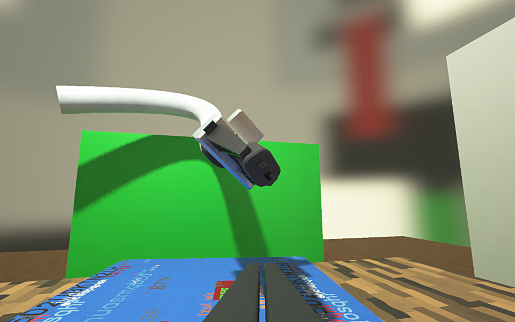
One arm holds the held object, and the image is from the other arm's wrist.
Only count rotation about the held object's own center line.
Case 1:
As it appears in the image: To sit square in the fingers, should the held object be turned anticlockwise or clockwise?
anticlockwise
